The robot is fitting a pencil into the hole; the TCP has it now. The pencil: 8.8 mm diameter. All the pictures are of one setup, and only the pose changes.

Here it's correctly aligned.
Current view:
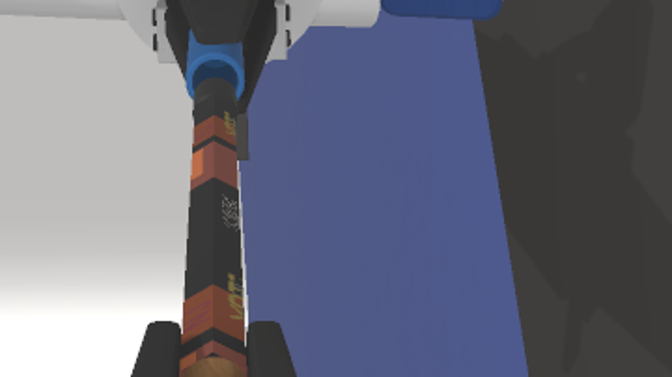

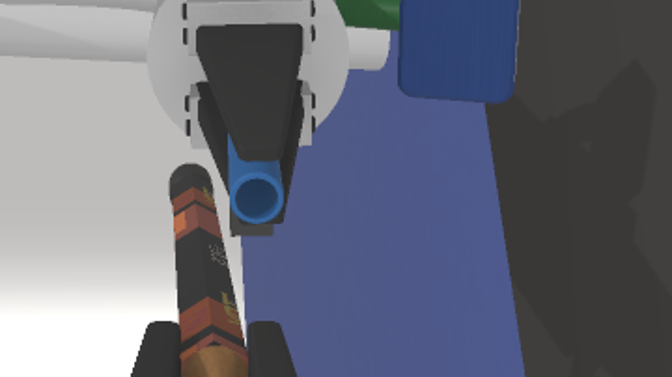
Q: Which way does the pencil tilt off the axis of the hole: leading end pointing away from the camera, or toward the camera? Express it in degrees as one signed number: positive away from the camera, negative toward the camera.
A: +10

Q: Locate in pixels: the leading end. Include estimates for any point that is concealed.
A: [190, 183]

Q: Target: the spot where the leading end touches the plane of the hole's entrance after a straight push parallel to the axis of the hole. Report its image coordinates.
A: [192, 139]

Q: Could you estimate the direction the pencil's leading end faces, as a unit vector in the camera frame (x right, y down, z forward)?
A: [-0.07, -0.07, 1.00]

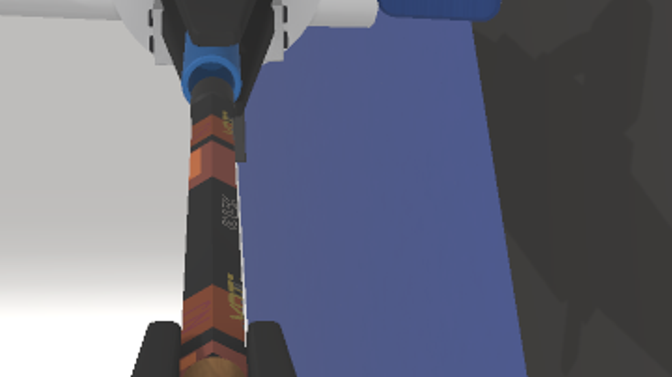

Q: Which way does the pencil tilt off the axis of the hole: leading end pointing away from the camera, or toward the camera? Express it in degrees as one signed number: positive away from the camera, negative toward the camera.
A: 0

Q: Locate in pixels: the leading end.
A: [212, 96]

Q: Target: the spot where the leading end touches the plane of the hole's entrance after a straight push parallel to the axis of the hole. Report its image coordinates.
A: [212, 84]

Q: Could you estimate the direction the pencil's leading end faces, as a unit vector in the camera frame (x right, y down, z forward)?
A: [-0.03, -0.24, 0.97]

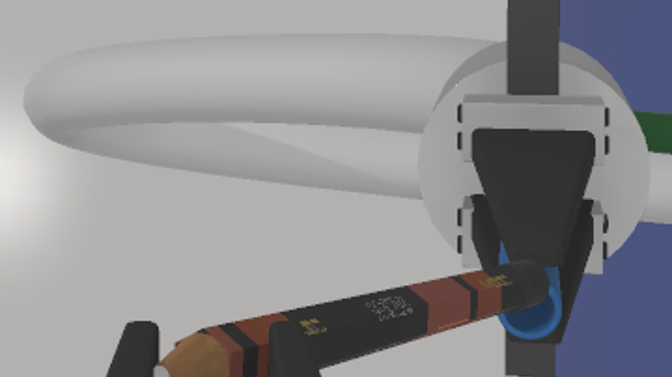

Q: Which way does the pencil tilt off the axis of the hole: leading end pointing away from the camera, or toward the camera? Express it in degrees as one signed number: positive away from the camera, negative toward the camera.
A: +12

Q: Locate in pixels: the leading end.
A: [528, 282]

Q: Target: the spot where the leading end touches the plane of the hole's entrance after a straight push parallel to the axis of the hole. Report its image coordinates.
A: [528, 276]

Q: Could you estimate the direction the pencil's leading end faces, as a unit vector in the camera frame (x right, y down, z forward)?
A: [0.52, 0.09, 0.85]

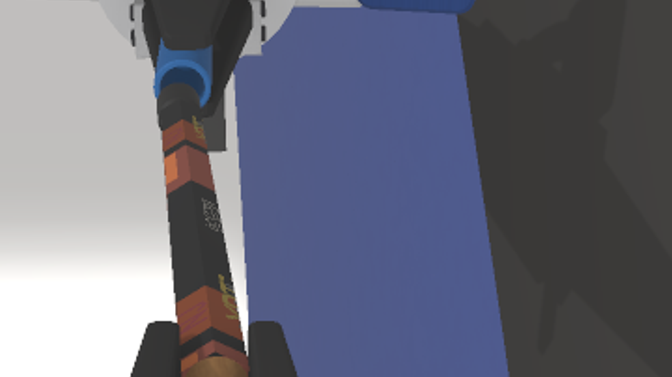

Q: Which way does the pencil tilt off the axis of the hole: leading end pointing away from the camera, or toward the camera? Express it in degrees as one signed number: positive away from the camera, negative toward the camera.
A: +2

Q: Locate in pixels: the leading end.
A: [178, 102]

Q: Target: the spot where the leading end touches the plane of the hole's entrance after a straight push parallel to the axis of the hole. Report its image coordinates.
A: [180, 75]

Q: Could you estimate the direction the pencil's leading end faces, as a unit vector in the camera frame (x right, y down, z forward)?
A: [-0.09, -0.22, 0.97]

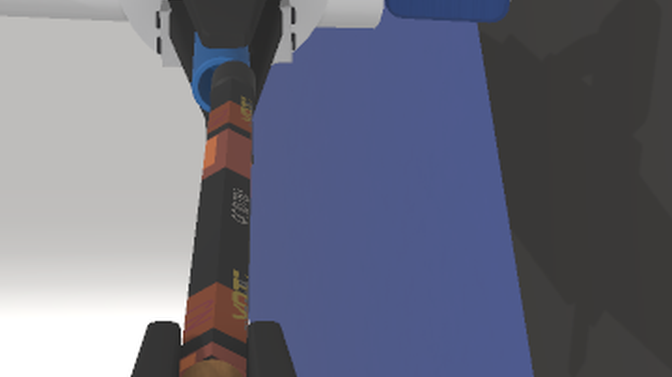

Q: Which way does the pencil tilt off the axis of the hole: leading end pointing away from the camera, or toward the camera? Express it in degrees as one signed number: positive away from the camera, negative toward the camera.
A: -2

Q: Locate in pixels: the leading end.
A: [233, 79]

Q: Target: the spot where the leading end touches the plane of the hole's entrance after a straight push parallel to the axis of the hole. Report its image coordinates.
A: [233, 70]

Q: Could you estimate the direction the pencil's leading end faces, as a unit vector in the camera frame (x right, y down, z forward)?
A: [0.01, -0.27, 0.96]

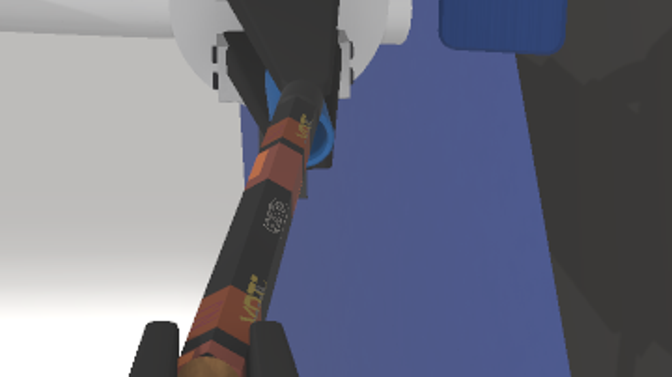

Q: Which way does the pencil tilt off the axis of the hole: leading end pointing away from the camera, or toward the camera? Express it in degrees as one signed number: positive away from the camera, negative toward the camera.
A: +2

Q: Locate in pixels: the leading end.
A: [302, 99]

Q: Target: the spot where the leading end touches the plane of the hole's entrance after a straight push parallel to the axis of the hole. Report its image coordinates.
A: [302, 97]

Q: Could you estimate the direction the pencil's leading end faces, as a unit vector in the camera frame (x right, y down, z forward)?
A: [0.14, -0.23, 0.96]

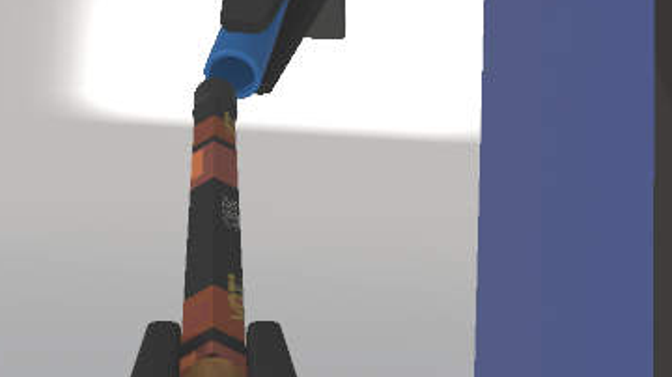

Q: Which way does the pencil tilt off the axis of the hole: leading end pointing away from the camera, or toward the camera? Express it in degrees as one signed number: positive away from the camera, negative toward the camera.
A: +20

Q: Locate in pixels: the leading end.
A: [215, 96]

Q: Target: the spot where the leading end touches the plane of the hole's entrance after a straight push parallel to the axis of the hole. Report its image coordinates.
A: [228, 62]

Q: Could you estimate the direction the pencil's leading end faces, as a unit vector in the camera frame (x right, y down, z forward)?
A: [-0.02, -0.23, 0.97]
